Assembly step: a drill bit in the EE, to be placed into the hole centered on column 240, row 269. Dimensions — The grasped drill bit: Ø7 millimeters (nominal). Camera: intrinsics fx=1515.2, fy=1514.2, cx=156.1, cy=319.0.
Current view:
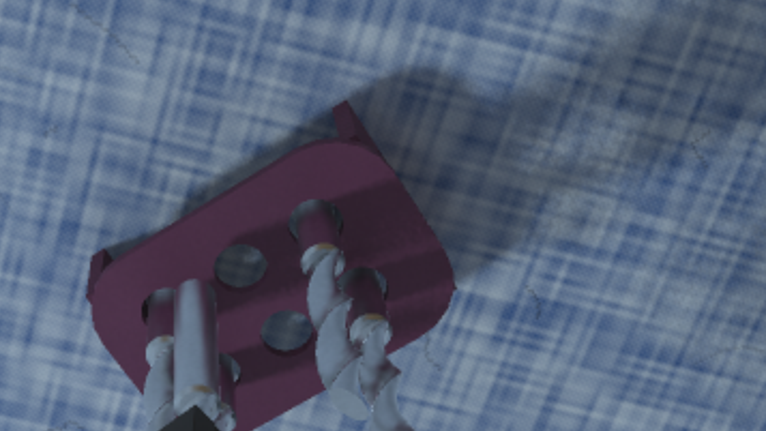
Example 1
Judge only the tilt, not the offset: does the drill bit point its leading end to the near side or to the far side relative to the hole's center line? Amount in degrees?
near side, 0.5°
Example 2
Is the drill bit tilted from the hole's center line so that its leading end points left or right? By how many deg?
left, 0.4°
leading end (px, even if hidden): [194, 296]
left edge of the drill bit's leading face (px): [178, 296]
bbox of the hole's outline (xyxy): [213, 244, 267, 293]
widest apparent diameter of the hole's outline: 54 px
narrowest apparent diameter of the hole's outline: 48 px
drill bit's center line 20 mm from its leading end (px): [196, 354]
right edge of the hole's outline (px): [267, 267]
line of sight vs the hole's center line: 25.6°
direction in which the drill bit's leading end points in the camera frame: [0.01, -0.47, 0.88]
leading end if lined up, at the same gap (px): [242, 294]
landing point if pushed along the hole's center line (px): [194, 270]
